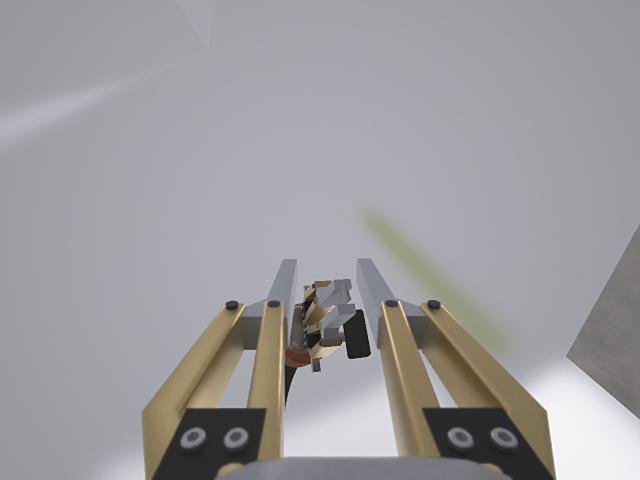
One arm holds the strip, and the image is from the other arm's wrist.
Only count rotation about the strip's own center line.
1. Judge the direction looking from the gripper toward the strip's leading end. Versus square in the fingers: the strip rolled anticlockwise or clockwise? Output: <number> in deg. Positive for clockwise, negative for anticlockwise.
10
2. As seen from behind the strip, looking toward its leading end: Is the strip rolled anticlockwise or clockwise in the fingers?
clockwise
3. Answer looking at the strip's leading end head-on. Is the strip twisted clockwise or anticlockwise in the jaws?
anticlockwise
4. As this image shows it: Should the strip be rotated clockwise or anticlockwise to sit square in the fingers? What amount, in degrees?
10° clockwise
